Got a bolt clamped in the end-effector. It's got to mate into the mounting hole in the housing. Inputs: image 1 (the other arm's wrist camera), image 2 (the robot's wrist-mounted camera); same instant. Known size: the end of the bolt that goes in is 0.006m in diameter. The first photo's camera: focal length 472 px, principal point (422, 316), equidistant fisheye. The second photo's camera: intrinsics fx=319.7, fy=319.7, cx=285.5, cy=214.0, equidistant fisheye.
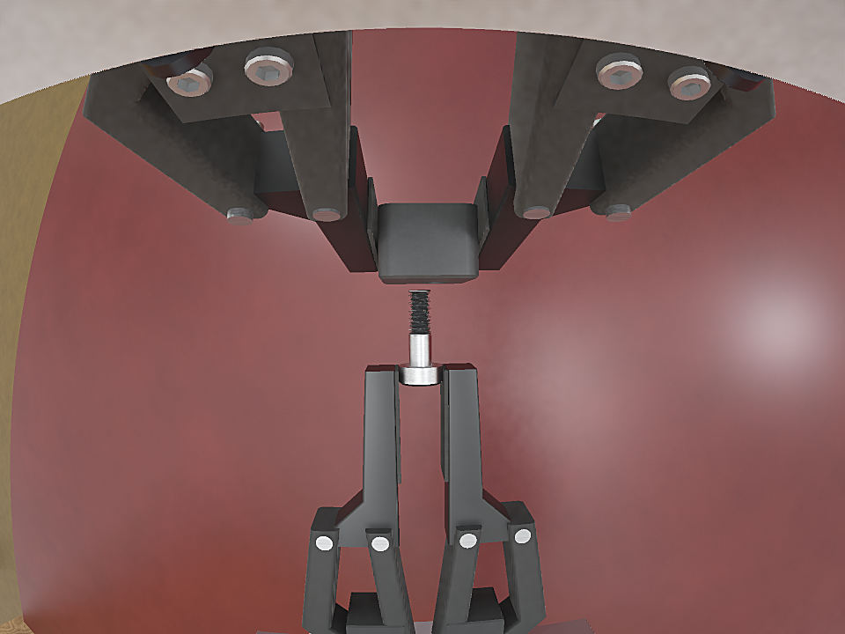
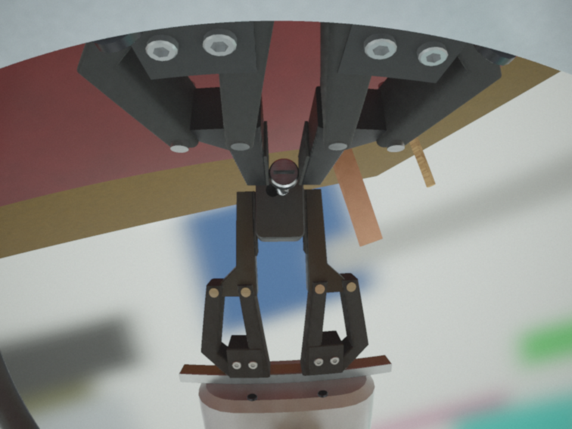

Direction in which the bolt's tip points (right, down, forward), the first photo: [-0.01, -1.00, -0.04]
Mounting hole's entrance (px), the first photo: (436, 282)
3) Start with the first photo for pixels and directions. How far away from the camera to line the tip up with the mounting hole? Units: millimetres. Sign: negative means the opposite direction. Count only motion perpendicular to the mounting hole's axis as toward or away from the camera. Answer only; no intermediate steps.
0.3
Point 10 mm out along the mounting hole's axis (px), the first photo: (436, 322)
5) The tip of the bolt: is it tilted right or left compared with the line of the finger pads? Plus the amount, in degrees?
0°
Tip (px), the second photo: (282, 188)
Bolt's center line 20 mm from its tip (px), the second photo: (283, 175)
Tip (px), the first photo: (419, 290)
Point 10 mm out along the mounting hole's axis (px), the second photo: (272, 184)
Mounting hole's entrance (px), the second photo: (272, 190)
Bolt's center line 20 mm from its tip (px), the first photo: (420, 368)
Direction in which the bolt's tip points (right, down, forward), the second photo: [-0.03, 0.18, 0.98]
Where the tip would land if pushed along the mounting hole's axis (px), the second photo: (282, 189)
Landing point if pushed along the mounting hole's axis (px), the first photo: (419, 283)
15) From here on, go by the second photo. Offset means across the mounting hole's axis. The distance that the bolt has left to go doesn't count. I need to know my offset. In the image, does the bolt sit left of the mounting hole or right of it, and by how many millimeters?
Right of it, 4.3 mm
